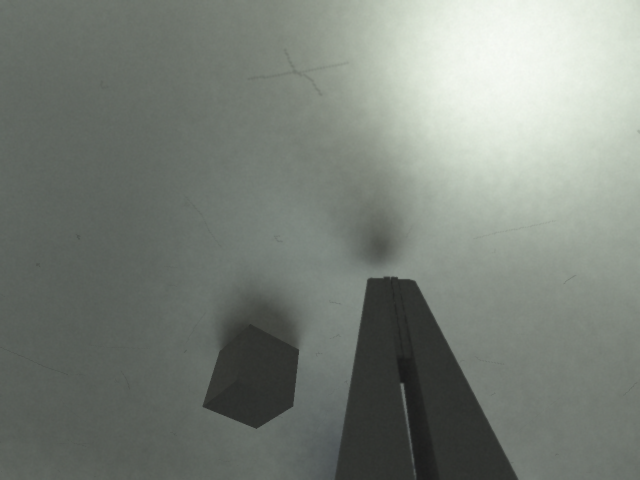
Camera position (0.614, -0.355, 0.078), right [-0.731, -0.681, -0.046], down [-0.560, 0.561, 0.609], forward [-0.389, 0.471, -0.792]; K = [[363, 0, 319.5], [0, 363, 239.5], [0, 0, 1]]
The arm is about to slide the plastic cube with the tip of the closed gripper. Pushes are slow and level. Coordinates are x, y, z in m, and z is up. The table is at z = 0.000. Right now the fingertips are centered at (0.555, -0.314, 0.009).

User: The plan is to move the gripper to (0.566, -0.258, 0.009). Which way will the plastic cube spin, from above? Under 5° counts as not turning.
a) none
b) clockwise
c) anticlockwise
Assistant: c

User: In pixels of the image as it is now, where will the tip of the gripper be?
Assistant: (234, 357)

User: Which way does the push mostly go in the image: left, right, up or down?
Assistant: left

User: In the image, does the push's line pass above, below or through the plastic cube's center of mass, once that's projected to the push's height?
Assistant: Above it
